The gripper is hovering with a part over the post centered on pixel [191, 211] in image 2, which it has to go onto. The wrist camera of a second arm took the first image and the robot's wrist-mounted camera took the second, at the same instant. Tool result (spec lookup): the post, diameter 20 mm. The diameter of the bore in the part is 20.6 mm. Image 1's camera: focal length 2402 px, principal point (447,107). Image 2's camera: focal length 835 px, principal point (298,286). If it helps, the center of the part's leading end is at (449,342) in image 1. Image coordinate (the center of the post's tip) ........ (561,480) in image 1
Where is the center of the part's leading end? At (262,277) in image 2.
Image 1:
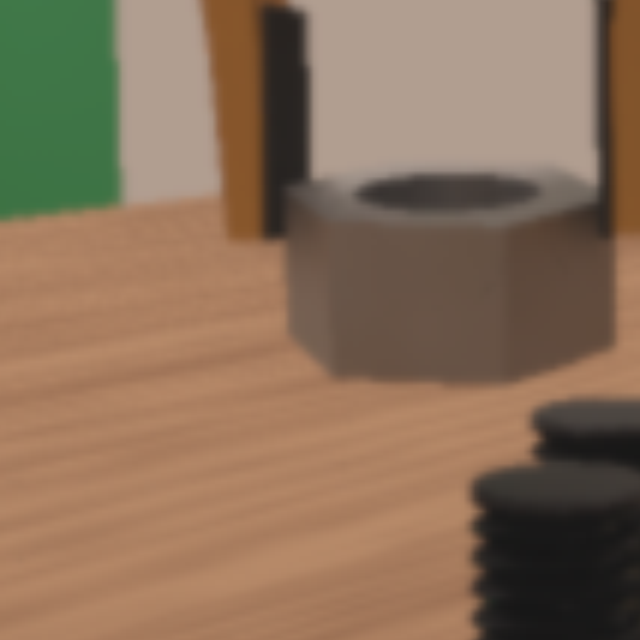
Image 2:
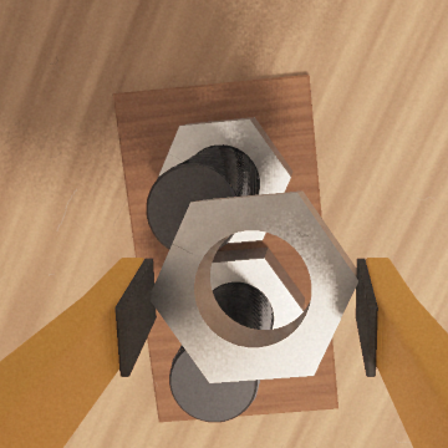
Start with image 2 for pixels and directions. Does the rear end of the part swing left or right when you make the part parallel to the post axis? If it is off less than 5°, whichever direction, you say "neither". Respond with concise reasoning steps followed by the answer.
Leading end at (262,277)
10 mm back along its center line: (257,284)
If it were straight, that would be at (258,289)
The difference has a component of 1.7 px left
At about 5.48 px/mm, that's 1.7 / 5.48 = 0.3 mm
Its rear end leans asin(0.3 / 10) = 2° that way, so its leading end points right
Answer: neither
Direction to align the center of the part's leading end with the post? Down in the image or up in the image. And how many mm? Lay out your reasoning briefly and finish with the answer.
Leading end at (262,277), post at (191,211)
Gap along the axis ≈ 12.1 mm
Pushed straight on, it lands at (266,264)
Its miss has a component of 53.1 px down in the image
Scale that way ≈ 4.77 px/mm
Offset = 53.1 / 4.77 = 11.1 mm
Answer: Up, 11.1 mm
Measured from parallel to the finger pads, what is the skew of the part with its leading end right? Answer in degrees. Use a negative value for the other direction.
+3
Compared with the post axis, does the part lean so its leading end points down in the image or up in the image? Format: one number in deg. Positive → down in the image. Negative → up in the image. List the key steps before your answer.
Leading end at (262,277)
10 mm back along its center line: (257,284)
If it were straight, that would be at (258,289)
The difference has a component of 5.3 px up in the image
At about 5.34 px/mm, that's 5.3 / 5.34 = 1.0 mm
Its rear end leans asin(1.0 / 10) = 6° that way, so its leading end points down in the image
Answer: +6
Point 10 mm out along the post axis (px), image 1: (559,385)
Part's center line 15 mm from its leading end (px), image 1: (447,209)
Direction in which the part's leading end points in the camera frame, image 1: [0.02, 0.98, 0.17]
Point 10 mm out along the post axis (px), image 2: (183,218)
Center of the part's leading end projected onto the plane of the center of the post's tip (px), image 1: (451,451)
